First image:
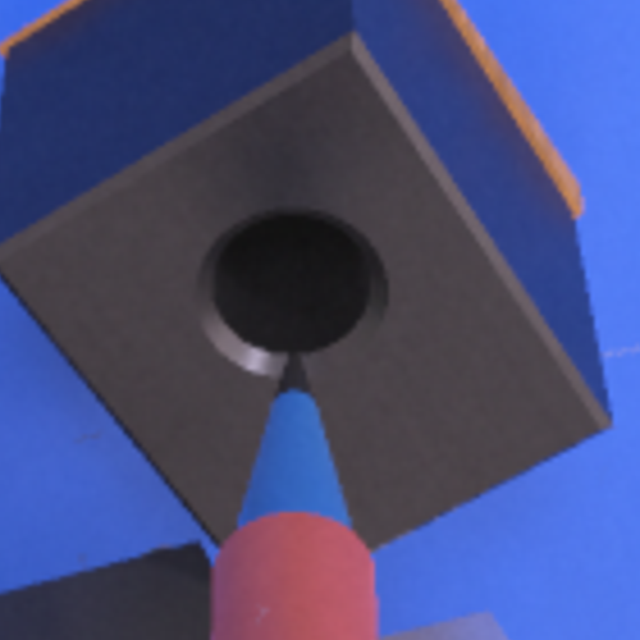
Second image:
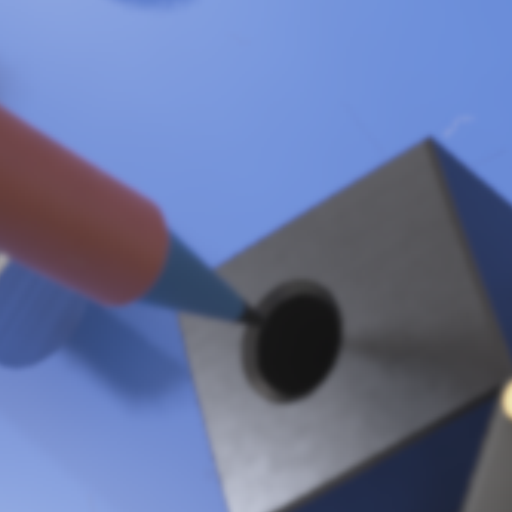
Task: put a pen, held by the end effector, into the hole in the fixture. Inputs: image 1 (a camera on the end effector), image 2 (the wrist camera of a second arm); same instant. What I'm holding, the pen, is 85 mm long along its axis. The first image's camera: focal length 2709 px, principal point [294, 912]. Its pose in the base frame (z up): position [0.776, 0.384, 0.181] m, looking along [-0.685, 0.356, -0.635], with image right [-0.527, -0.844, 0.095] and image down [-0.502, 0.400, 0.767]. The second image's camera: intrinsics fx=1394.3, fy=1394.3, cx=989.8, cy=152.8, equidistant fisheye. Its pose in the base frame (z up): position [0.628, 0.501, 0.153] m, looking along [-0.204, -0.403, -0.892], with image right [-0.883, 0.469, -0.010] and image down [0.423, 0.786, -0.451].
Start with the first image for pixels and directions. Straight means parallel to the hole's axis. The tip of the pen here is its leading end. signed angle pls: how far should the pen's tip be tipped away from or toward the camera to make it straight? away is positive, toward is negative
+3°
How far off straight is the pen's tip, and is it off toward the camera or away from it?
3°, toward the camera
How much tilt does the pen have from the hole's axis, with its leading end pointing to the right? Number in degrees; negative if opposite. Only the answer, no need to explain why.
1
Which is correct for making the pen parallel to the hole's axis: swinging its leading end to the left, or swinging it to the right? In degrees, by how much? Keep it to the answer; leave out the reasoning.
left, 1°
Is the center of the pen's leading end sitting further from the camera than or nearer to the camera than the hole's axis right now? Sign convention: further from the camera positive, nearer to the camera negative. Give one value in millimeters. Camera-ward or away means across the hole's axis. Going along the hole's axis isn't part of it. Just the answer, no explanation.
1.0
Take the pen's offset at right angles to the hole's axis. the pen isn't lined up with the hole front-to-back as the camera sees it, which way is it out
back, away from the camera
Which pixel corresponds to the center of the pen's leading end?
[294, 359]
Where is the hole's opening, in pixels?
[291, 295]
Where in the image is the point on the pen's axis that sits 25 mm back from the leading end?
[294, 603]
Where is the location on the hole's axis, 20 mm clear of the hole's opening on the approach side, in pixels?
[298, 462]
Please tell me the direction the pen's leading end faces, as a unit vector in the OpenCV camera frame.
[0.00, -0.73, 0.69]
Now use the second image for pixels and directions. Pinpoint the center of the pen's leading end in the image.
[262, 323]
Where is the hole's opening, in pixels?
[290, 341]
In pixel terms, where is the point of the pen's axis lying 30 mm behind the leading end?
[68, 220]
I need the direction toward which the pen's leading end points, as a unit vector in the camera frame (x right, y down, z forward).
[0.08, 0.37, 0.93]
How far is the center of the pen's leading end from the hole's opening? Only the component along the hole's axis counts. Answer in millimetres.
6.4 mm
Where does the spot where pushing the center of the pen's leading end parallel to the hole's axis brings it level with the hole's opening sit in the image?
[299, 341]
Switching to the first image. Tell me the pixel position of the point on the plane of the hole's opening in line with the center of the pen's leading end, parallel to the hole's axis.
[292, 308]
